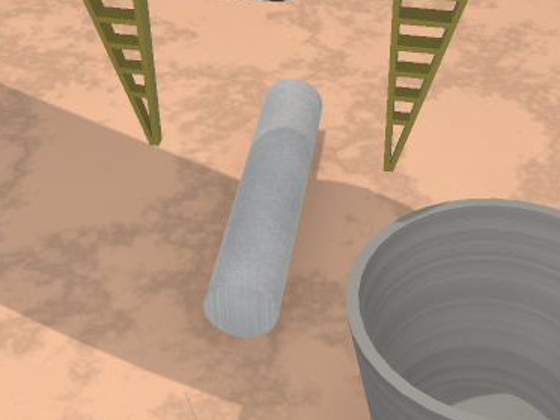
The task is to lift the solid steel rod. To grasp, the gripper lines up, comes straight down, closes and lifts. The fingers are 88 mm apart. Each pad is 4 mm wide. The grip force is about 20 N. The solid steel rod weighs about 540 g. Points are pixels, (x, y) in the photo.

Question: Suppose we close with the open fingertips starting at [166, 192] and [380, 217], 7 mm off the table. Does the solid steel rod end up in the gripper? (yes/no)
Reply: yes
